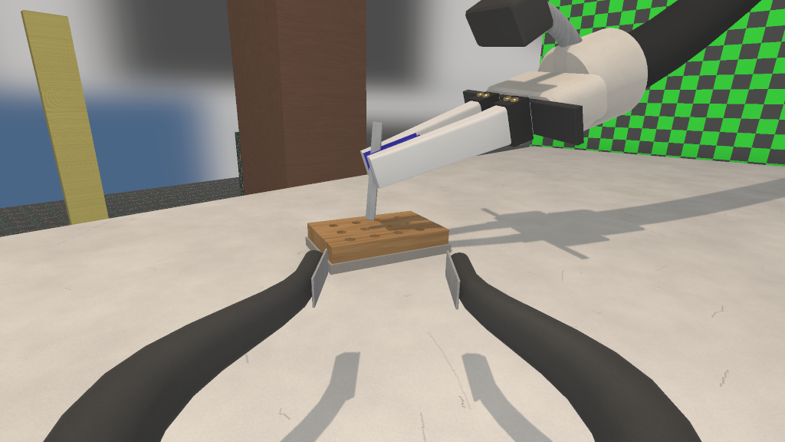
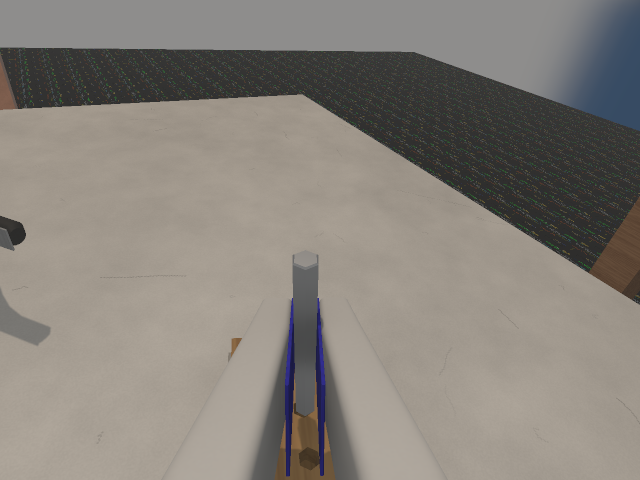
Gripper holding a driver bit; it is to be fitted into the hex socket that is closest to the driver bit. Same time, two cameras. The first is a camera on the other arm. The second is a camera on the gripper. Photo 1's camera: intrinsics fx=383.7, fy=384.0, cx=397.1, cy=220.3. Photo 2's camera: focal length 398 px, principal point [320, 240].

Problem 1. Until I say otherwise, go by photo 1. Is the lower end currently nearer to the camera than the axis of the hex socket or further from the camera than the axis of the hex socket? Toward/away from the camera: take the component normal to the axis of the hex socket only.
further
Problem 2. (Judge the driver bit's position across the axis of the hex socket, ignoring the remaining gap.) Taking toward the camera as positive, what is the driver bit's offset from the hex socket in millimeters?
-1 mm
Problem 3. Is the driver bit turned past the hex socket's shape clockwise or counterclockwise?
clockwise
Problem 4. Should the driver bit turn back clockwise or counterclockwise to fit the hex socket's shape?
counterclockwise
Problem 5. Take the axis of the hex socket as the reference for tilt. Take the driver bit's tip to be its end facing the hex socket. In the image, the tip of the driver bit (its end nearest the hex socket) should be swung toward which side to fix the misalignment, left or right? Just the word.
right
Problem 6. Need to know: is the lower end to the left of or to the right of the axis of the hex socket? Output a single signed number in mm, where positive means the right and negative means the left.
+4
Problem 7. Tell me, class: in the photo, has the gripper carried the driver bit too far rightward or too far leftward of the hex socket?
It has carried it too far rightward.
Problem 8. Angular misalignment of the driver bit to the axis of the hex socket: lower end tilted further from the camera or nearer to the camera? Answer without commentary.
further
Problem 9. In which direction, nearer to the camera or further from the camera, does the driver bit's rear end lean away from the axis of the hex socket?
nearer
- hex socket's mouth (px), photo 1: [365, 228]
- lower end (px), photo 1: [370, 218]
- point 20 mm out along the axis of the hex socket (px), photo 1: [365, 201]
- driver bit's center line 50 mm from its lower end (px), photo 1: [375, 149]
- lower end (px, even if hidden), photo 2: [305, 406]
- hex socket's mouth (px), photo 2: [302, 408]
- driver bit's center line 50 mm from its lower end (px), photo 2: [305, 308]
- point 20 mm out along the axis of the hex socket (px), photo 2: [308, 374]
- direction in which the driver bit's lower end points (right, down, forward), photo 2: [-0.02, 0.78, 0.62]
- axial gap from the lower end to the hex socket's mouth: 7 mm
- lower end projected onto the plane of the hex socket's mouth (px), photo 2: [303, 418]
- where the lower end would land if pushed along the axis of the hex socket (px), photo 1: [370, 228]
